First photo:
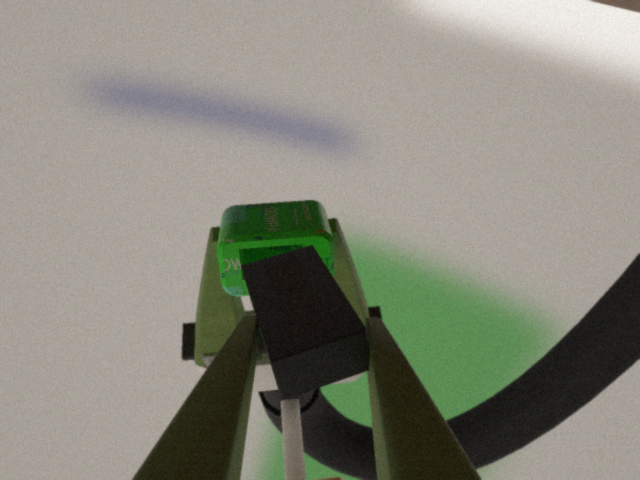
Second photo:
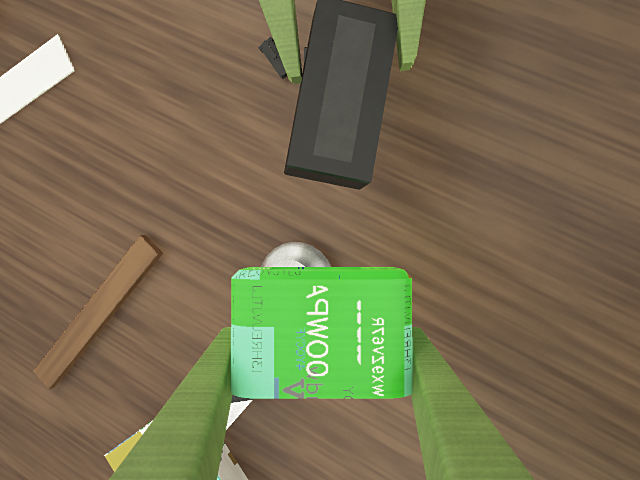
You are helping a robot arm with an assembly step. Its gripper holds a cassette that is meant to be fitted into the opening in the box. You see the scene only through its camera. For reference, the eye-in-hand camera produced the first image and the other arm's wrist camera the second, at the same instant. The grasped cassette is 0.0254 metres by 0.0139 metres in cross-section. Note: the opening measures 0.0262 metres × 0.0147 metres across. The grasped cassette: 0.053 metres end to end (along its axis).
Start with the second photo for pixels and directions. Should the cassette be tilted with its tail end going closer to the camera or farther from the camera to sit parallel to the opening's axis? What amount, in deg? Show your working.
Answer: If it were straight, the cassette would be seen about 98° from end-on
It's seen about 101° from end-on
Its tail end leans 101 - 98 = 3° farther from the camera, so its tip points closer to the camera
Final answer: closer, 3°
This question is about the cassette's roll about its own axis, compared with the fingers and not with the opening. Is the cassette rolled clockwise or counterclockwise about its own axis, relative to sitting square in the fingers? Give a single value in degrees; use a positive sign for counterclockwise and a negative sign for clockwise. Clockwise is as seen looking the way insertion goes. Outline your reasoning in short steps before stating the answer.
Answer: Across its tip, its midline runs from (286, 171) to (363, 187)
Square in the fingers, that would run from (287, 172) to (364, 185)
So it's rolled about 12° counterclockwise
Final answer: 12
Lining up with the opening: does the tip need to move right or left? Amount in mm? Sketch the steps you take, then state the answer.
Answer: Tip at (325, 179), opening at (315, 268)
Gap along the axis ≈ 26.7 mm
Pushed straight in, it lands at (325, 266)
Its miss has a component of 9.8 px right
Scale that way ≈ 3.41 px/mm
Offset = 9.8 / 3.41 = 2.9 mm
Final answer: left, 2.9 mm
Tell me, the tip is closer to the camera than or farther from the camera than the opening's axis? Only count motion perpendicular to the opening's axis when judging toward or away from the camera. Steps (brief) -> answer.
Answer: The second photo: tip at (325, 179), opening at (315, 268)
The first photo: tip at (280, 271), opening at (273, 262)
Let g be the gap along the axis, d the offset away from the second photo's camera, and s the offset to the right in the second photo
s ≈ 2.9 mm
In the second photo it looks 27.2 mm out along the axis: 1.0 g + 0.04 d = 27.2
In the first photo it looks 3.3 mm out along the axis: 0.51 g - 0.86 d - 0.03 s = 3.3
Solving: g = 26.7 mm, d = 11.9 mm
Final answer: farther
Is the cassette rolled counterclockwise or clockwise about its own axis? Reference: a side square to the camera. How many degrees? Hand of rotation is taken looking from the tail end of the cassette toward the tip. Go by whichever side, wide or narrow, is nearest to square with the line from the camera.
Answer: counterclockwise, 7°
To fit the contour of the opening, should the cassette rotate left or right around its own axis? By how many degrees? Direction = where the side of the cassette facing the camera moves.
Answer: left, 8°
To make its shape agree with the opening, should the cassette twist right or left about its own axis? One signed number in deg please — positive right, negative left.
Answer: -8
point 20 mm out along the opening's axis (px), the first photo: (274, 289)
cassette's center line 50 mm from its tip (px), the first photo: (321, 359)
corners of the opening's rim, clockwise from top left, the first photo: (238, 249), (304, 243), (306, 275), (242, 280)
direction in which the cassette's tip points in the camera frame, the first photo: [-0.28, -0.40, 0.87]
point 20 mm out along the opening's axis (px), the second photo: (315, 197)
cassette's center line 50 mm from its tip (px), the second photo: (353, 23)
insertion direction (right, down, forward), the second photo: [0.00, 1.00, -0.02]
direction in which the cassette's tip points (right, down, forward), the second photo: [-0.18, 0.98, -0.07]
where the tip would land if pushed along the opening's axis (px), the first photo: (278, 235)
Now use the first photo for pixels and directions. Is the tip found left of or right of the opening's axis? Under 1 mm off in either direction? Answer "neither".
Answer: right
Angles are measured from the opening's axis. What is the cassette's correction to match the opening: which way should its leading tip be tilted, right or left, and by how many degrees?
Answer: Right, 10 degrees
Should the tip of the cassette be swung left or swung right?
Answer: It should be swung right.
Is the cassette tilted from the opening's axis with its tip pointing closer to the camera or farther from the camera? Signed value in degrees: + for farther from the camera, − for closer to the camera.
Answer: 3
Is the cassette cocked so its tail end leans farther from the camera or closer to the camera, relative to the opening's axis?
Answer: closer
